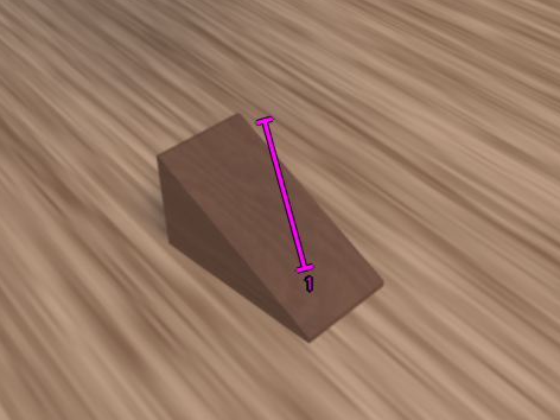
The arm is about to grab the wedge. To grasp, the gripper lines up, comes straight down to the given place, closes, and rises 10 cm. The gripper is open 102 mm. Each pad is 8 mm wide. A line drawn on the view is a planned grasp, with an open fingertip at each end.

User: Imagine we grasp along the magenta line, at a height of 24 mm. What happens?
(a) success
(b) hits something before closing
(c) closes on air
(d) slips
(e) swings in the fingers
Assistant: d
